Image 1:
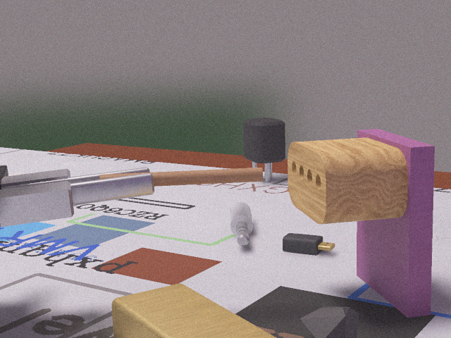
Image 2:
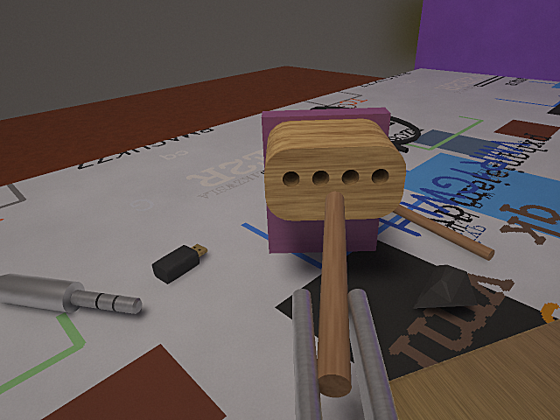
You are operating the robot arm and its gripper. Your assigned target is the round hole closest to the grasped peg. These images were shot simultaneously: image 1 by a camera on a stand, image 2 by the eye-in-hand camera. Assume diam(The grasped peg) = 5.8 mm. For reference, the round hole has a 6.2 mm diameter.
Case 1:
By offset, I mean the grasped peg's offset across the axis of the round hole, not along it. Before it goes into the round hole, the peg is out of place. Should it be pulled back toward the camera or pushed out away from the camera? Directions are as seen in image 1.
Pushed out
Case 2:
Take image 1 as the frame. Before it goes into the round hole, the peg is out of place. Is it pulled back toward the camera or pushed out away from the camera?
Pulled back
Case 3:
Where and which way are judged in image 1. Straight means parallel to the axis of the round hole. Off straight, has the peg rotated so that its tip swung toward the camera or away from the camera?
Toward the camera
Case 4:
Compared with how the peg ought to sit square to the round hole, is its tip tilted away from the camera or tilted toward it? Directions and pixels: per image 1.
Toward it
